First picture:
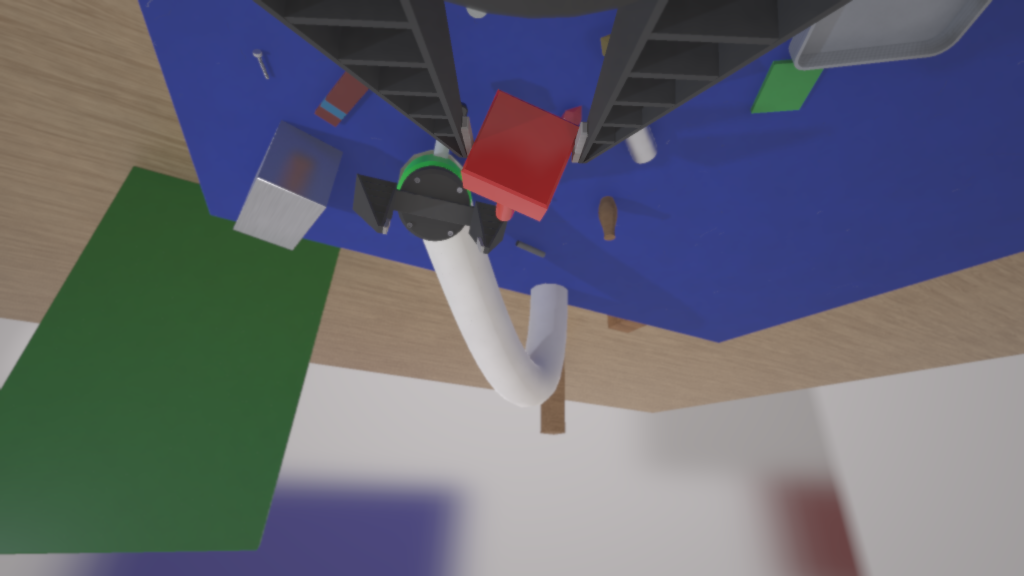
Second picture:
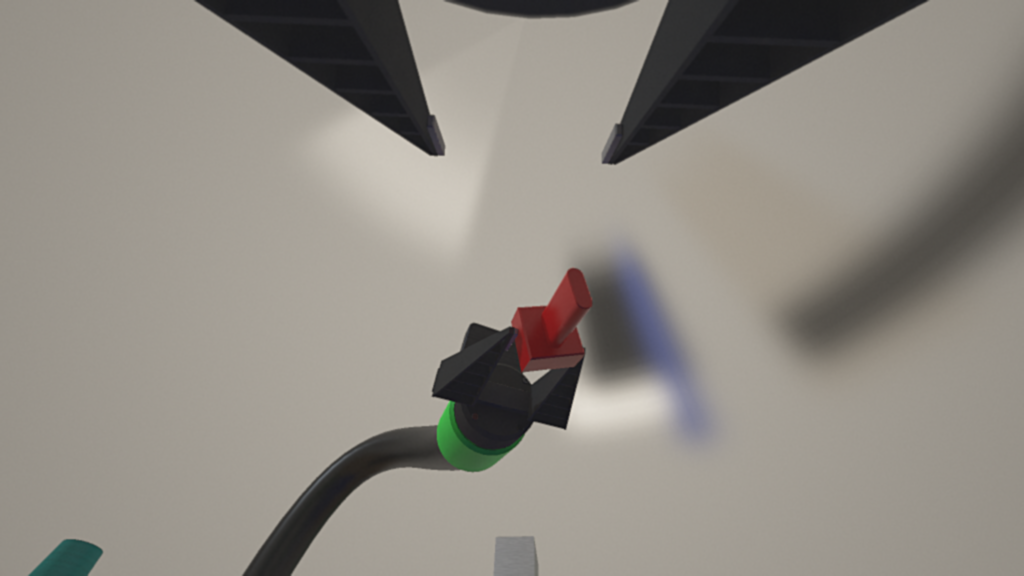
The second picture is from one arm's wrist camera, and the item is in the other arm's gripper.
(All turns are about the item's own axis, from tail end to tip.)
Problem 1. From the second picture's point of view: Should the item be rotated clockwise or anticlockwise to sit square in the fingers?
clockwise

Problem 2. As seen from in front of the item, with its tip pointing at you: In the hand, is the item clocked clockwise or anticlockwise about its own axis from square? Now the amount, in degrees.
anticlockwise, 20°

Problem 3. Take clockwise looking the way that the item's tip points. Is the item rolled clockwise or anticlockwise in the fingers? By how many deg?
clockwise, 20°

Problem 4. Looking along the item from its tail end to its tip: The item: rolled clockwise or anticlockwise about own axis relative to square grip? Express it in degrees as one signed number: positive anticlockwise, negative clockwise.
-20
